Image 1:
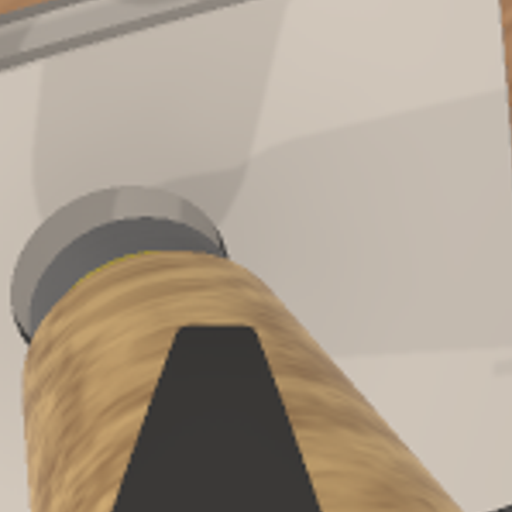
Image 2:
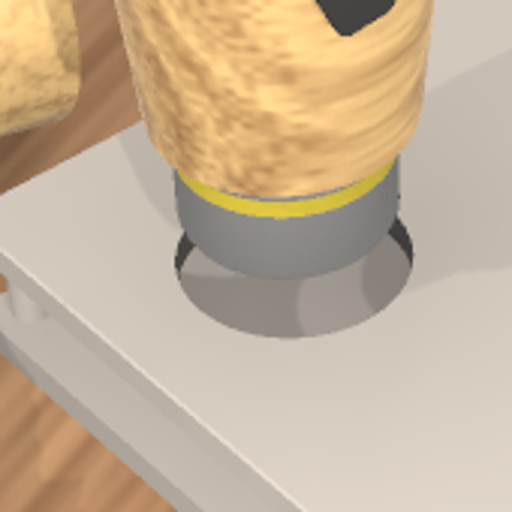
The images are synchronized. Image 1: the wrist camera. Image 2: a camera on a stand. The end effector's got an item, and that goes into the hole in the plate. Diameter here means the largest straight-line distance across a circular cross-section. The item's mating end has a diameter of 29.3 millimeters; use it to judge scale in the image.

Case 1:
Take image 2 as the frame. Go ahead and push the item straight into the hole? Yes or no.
Yes. It's lined up and straight, so push it straight in.
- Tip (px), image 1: (132, 308)
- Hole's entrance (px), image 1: (121, 287)
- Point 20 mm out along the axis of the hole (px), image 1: (152, 361)
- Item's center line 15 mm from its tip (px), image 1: (156, 366)
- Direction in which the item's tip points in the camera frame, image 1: [-0.26, -0.56, 0.79]
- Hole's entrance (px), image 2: (294, 257)
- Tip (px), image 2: (288, 208)
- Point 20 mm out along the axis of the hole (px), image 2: (287, 138)
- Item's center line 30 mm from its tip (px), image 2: (277, 21)
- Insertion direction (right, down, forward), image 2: [0.02, 0.64, 0.77]
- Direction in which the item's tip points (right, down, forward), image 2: [0.02, 0.64, 0.77]
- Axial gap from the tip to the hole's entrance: 7.6 mm
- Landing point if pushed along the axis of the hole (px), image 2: (290, 253)
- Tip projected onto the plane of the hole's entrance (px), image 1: (121, 281)
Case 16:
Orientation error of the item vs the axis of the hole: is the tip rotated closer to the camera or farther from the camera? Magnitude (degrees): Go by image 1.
0°
